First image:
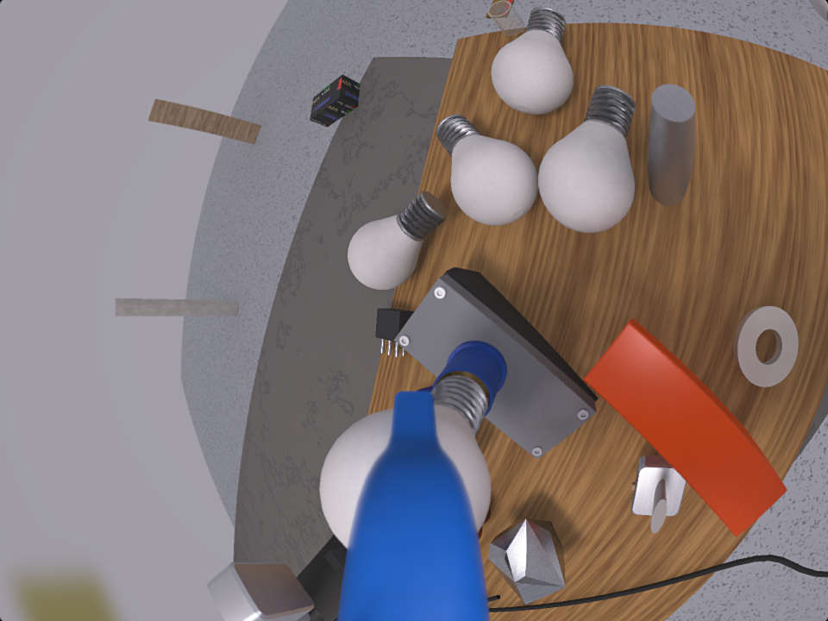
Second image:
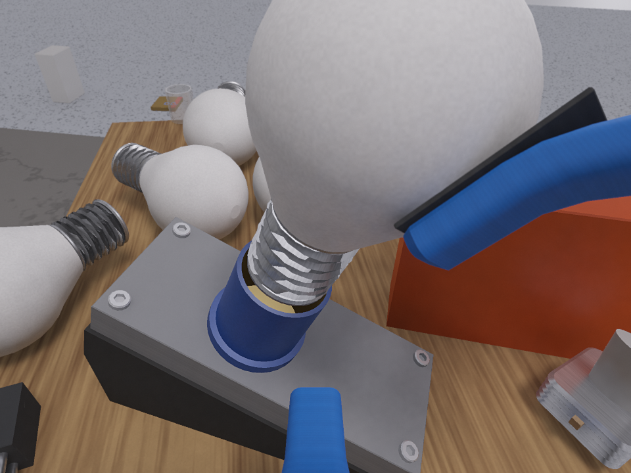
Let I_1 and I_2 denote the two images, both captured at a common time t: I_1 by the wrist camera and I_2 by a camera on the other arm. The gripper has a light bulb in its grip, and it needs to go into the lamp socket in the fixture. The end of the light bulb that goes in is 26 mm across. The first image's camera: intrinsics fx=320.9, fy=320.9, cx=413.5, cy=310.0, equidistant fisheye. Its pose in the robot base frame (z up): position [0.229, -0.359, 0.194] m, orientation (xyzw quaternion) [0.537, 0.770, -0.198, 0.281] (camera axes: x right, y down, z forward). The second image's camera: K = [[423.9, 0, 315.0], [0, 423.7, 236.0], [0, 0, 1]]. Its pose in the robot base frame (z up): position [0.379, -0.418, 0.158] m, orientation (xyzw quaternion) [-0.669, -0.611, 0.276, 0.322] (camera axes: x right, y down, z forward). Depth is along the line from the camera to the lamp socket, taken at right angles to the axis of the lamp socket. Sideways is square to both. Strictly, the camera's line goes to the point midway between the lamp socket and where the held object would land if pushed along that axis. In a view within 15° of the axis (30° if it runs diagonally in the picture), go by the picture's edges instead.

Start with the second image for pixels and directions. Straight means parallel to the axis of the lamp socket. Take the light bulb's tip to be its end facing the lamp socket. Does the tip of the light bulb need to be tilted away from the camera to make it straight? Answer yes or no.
no

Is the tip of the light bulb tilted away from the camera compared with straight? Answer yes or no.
yes

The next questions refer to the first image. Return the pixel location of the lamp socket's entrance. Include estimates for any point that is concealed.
(461, 396)

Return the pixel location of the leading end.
(460, 399)

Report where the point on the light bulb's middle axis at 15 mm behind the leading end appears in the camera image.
(450, 417)

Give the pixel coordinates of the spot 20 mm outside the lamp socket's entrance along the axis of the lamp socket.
(448, 420)

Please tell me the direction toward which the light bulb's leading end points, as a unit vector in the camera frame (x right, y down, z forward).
[0.41, -0.28, 0.87]

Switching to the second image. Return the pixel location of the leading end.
(289, 268)

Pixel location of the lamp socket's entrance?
(286, 273)

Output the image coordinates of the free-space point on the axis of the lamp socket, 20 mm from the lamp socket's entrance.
(311, 228)

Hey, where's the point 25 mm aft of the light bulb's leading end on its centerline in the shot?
(321, 211)

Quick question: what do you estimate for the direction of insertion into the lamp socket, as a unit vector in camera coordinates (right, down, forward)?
[-0.37, 0.64, 0.67]

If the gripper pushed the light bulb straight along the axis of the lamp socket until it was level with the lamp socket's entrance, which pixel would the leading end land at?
(286, 273)

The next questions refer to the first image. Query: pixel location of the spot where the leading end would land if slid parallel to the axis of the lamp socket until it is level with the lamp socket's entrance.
(462, 396)

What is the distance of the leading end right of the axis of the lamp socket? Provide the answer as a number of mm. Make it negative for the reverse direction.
0
